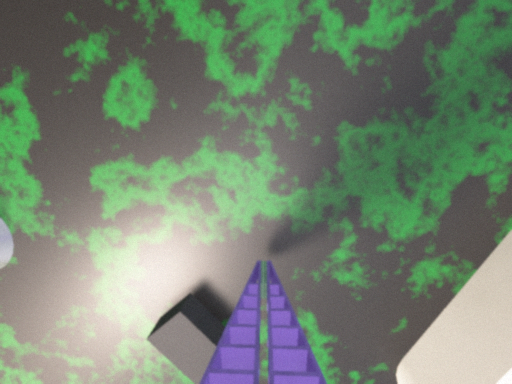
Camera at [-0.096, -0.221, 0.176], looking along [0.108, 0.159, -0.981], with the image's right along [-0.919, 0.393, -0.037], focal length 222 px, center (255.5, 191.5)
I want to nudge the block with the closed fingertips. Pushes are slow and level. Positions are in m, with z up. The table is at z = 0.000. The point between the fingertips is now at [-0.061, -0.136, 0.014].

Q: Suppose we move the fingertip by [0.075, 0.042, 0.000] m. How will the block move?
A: It slides along with almost no turn.
